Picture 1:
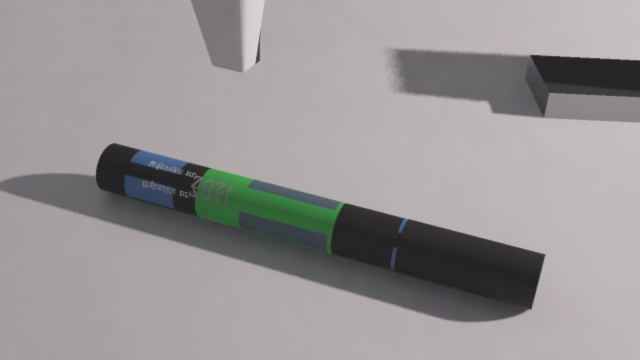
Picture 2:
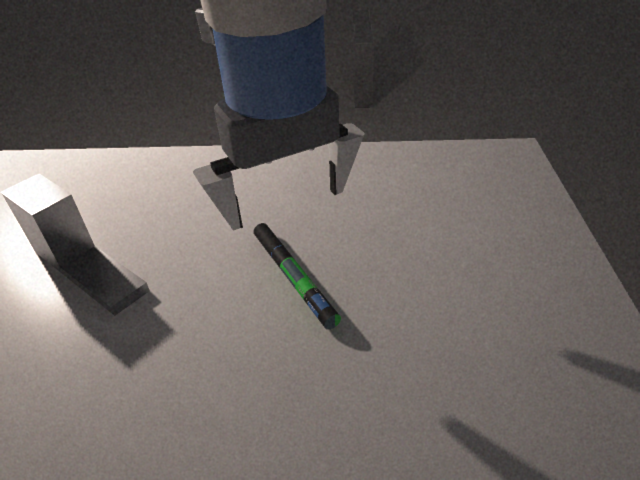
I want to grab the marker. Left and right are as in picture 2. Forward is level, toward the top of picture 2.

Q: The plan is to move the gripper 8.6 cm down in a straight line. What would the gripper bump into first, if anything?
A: The table
